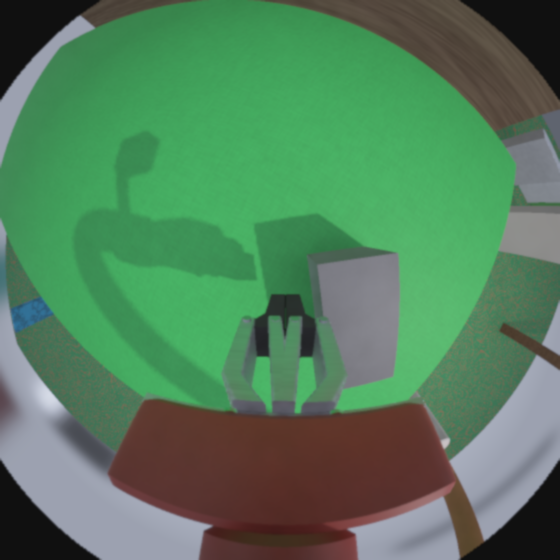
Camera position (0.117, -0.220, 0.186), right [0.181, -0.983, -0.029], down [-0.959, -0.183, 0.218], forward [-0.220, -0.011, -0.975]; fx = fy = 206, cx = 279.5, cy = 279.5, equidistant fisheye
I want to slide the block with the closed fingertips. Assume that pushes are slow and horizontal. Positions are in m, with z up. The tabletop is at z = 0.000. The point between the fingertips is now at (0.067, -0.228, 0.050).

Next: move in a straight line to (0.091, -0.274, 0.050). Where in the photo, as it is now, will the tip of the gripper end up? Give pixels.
(355, 287)

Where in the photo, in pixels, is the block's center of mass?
(351, 314)

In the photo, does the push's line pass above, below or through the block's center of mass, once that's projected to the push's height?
Above it

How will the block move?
It slides, and turns clockwise by about 35° (seen from above).

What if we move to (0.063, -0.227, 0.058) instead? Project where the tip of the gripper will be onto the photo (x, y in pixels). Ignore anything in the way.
(282, 318)

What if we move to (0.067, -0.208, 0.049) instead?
(256, 302)

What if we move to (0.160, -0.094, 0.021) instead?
(160, 171)

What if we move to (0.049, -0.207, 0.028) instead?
(256, 314)

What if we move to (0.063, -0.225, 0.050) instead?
(279, 313)

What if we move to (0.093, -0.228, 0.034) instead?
(291, 268)

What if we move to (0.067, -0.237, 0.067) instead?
(298, 320)

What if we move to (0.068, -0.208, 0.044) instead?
(258, 299)
